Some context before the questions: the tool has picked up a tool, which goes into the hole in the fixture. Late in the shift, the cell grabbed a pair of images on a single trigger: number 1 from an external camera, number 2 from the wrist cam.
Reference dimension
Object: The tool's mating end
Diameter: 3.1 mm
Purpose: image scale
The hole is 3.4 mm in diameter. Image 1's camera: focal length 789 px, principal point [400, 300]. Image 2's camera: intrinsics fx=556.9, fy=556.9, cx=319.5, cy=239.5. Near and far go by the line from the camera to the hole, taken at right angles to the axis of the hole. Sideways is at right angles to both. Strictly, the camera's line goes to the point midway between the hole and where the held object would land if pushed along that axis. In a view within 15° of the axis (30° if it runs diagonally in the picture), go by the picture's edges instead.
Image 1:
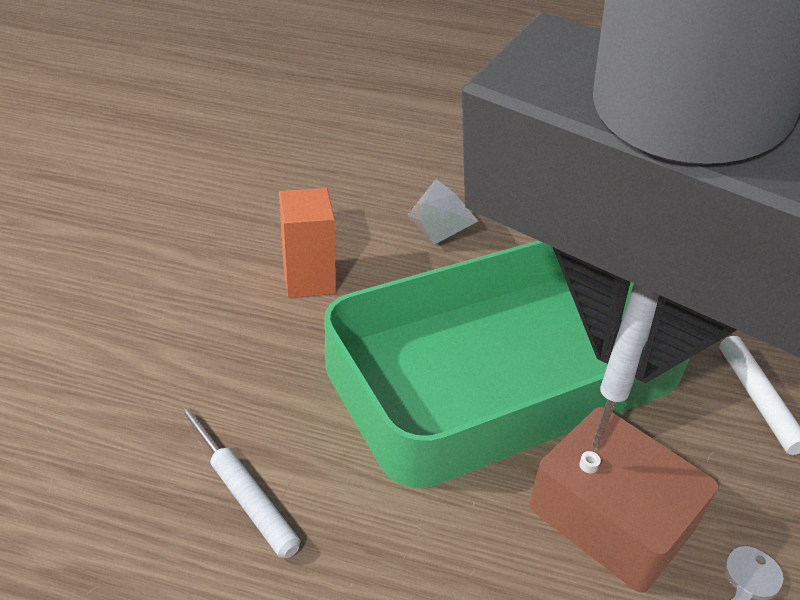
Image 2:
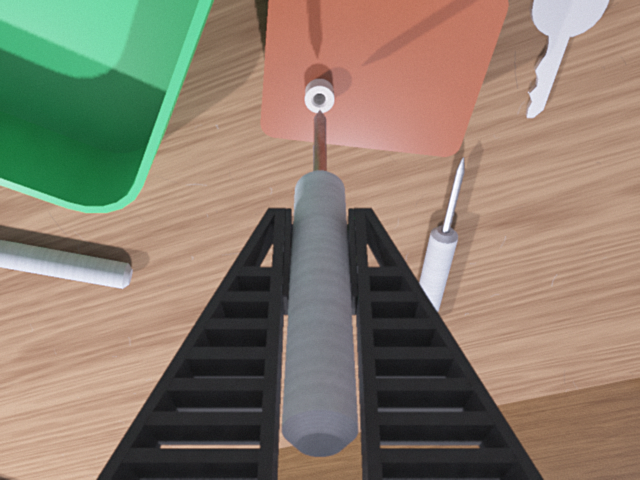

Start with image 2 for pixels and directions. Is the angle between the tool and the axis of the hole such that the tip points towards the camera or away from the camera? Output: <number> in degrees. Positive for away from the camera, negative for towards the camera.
0

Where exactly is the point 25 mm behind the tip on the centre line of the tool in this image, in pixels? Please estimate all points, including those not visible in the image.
[320, 166]

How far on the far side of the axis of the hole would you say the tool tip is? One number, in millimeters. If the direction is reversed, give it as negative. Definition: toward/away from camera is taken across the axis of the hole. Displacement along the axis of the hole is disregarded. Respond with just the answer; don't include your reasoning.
0.0

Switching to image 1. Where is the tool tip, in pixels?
[594, 450]

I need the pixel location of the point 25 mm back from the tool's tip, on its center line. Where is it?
[608, 407]

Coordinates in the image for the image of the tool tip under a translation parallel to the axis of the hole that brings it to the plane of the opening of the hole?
[591, 459]

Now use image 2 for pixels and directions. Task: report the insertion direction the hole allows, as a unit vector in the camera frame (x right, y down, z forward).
[0.00, -0.66, 0.75]

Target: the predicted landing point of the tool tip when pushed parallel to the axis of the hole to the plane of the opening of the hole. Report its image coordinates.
[320, 99]

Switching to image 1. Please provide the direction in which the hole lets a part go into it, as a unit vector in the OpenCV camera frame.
[-0.05, 0.75, 0.66]

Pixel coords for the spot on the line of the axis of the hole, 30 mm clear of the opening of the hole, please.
[608, 408]

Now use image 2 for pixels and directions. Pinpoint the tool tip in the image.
[320, 110]

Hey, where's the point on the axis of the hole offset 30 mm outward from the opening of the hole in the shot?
[319, 165]

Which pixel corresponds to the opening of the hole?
[319, 99]

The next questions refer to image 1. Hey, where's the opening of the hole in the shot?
[591, 458]
